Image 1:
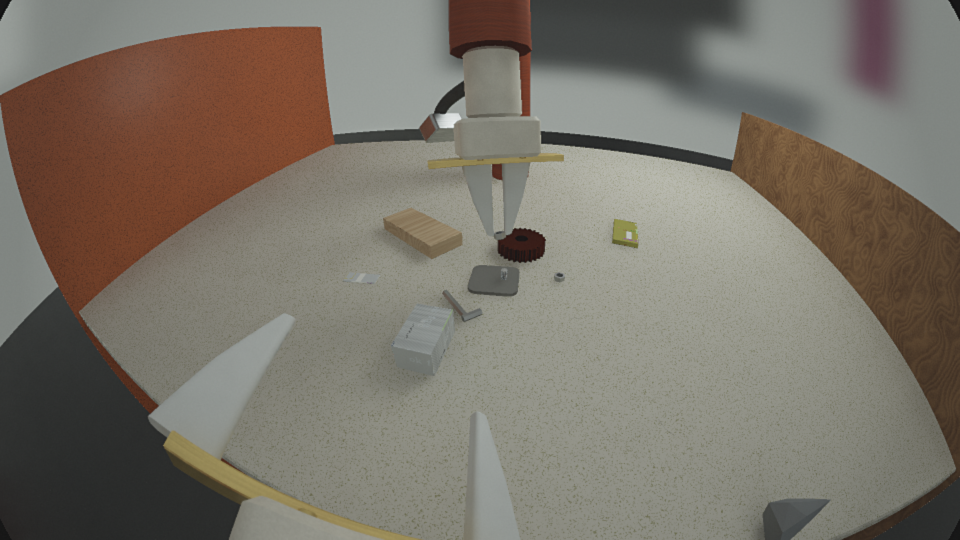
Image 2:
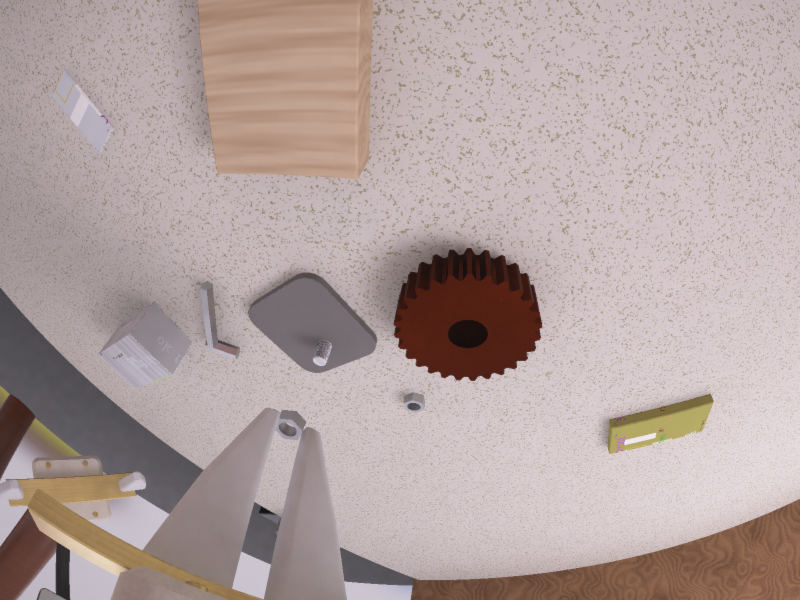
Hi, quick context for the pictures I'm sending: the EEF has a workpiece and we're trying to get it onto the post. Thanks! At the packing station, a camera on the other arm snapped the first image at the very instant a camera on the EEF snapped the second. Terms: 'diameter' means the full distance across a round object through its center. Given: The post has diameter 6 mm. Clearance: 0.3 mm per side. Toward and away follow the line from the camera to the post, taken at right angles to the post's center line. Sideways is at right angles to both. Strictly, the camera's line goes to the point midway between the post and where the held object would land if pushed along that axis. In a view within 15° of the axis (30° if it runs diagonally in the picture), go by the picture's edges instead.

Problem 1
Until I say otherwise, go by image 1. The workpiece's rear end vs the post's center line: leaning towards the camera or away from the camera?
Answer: Away

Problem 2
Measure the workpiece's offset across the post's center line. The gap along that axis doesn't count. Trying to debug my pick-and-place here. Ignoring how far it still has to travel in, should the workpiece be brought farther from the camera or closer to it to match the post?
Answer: Closer

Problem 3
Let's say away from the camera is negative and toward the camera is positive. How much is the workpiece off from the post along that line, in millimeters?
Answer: -2.6 mm
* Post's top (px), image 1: [504, 269]
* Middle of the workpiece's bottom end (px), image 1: [500, 238]
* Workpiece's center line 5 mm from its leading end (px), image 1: [499, 232]
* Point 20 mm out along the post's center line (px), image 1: [504, 251]
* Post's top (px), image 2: [319, 361]
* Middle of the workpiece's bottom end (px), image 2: [292, 420]
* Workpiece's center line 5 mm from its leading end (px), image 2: [287, 429]
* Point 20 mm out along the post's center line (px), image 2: [306, 400]
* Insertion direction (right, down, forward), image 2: [0.13, -0.64, 0.75]
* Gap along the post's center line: 32.5 mm
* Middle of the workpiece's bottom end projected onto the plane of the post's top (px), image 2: [315, 353]
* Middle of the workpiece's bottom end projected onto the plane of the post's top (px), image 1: [499, 268]
